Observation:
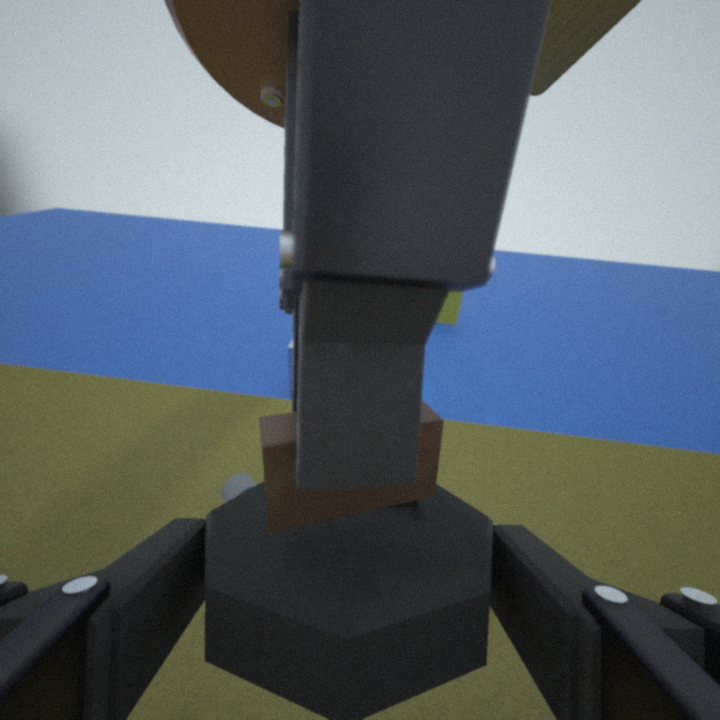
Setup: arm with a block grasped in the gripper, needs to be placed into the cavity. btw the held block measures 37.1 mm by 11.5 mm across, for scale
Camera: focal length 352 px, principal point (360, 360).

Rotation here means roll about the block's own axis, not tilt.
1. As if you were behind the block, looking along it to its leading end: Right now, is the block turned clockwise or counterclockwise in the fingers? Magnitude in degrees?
4° counterclockwise
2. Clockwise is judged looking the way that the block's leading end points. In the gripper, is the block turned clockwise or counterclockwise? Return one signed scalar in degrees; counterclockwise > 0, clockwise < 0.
+4
